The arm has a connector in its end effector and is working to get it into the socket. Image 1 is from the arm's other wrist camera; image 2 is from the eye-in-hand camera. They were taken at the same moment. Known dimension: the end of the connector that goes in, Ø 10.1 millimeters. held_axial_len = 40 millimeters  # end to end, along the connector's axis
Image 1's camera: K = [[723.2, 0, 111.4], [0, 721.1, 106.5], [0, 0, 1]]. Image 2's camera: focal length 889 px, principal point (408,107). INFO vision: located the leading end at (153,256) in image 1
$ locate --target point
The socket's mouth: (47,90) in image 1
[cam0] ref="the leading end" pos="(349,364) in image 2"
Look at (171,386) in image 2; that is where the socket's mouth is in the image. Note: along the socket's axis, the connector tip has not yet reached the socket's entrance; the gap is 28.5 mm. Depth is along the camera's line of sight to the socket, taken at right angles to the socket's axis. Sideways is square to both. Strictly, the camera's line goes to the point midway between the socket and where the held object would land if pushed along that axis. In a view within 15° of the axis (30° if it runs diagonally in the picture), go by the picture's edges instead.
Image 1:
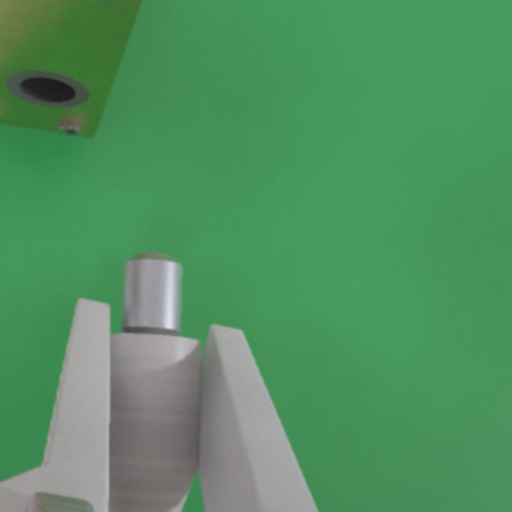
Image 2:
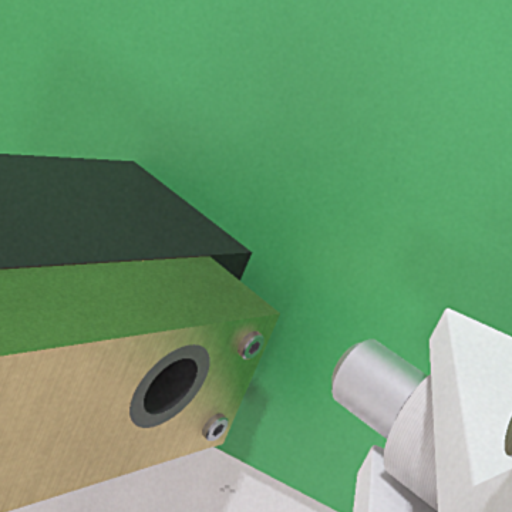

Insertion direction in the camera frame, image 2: [-0.75, -0.42, 0.52]

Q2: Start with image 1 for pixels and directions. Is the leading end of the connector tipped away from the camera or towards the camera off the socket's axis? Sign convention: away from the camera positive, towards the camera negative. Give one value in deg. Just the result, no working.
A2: 0
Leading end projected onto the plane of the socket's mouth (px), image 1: (166,110)
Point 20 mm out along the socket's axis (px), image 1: (31,191)

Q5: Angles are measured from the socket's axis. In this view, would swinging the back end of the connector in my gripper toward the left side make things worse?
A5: No

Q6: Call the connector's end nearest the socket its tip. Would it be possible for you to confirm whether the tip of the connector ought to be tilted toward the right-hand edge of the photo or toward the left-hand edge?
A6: It ought to be tilted toward the right-hand edge.
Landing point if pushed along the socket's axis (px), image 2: (224,264)
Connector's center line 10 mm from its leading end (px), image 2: (401,402)

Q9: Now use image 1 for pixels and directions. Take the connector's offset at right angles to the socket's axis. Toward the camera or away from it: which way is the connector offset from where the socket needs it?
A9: Away

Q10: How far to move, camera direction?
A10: 2.3 mm toward the camera.
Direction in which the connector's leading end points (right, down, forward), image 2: [-0.77, -0.37, 0.52]

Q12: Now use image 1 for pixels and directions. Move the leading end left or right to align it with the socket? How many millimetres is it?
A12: Left, 22.8 mm

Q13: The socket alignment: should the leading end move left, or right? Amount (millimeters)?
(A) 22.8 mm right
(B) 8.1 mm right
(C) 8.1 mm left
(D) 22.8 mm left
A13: D
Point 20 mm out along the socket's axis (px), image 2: (249,461)

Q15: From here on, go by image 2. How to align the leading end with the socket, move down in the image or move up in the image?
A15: Down
